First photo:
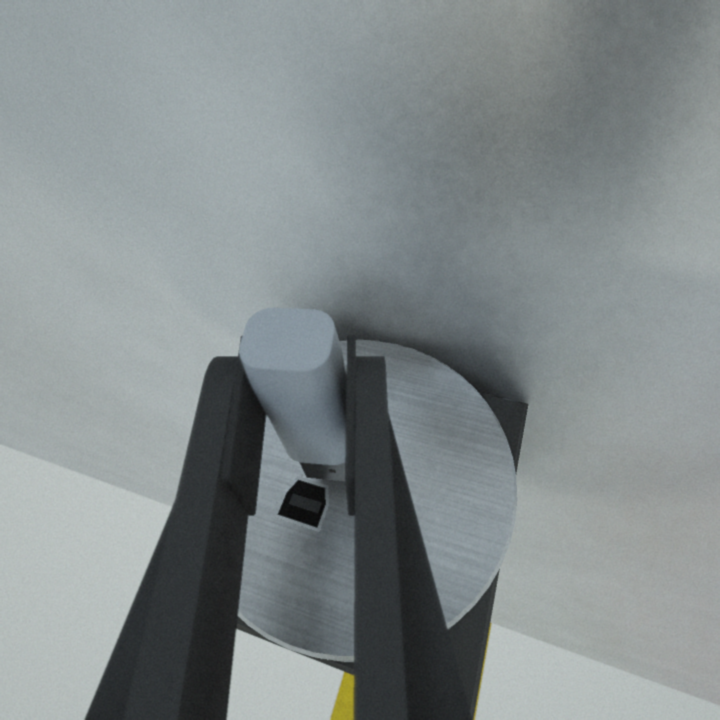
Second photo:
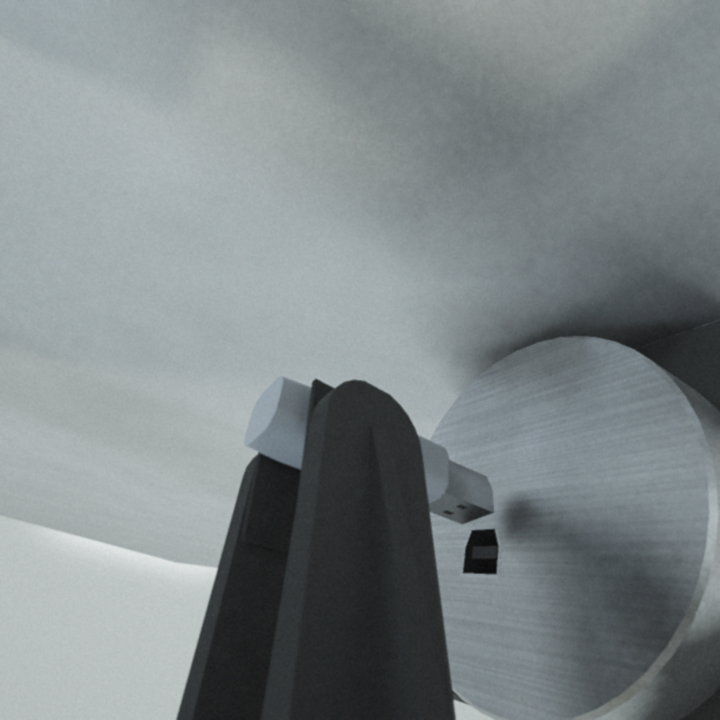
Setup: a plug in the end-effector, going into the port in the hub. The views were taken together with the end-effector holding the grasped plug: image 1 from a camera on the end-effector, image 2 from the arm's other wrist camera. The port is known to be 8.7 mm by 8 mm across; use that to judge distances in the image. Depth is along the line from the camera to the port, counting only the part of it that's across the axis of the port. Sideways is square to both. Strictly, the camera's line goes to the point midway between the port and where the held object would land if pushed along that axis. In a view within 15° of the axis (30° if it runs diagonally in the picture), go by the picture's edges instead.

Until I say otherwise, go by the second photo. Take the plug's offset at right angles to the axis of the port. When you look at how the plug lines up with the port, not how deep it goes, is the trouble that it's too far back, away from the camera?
No
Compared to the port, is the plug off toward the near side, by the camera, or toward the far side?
Toward the near side, 0.7 mm.
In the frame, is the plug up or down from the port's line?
It's up from the line in the frame.
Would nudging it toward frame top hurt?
Yes
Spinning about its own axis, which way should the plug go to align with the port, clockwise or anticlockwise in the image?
It should go clockwise.
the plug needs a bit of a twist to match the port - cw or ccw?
cw
